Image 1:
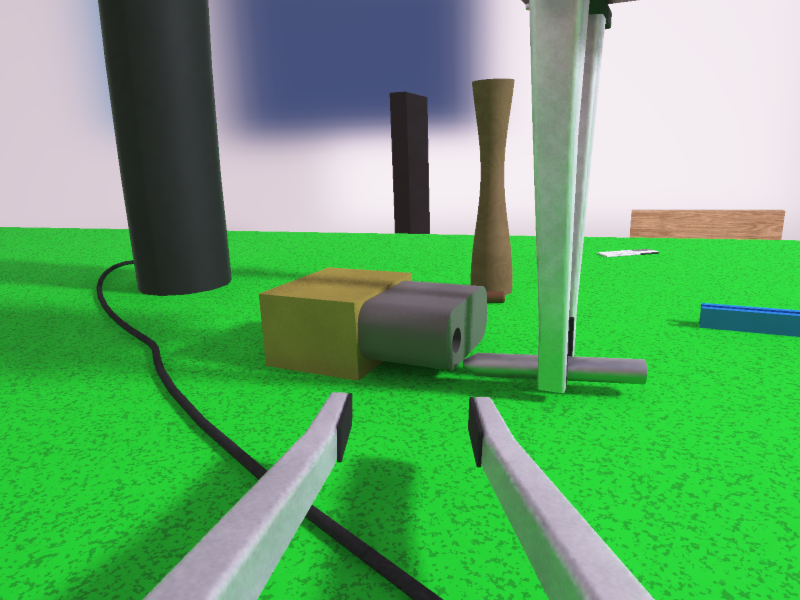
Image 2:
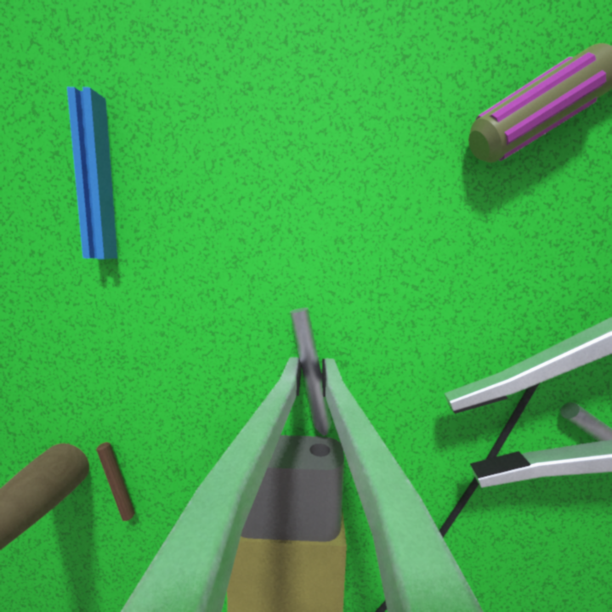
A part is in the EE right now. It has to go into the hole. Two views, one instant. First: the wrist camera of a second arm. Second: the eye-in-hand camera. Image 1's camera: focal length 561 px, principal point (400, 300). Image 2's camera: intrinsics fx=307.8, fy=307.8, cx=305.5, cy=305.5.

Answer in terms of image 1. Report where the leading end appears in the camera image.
(463, 363)
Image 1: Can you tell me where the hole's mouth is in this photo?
(456, 340)
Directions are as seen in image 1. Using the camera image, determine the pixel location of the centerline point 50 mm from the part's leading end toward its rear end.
(603, 370)
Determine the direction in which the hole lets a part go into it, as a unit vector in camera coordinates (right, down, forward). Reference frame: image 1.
[-0.91, -0.08, 0.42]
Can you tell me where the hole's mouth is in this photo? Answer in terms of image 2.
(319, 449)
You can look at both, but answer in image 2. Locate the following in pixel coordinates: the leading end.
(324, 433)
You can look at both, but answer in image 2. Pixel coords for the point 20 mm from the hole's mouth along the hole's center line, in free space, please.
(321, 410)
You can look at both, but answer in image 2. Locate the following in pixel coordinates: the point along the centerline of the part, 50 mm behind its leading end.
(304, 338)
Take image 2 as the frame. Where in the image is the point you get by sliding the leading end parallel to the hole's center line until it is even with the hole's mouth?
(324, 439)
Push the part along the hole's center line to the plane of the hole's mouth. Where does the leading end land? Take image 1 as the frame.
(454, 362)
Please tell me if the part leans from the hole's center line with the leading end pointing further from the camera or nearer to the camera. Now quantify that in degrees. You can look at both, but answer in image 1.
Nearer, 11.7°
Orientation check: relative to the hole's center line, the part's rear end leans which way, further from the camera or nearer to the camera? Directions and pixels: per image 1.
Further
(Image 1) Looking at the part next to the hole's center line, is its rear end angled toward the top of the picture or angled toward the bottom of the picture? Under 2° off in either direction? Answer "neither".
Up
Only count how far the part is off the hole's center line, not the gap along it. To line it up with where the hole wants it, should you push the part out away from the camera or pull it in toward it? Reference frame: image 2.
Pull in
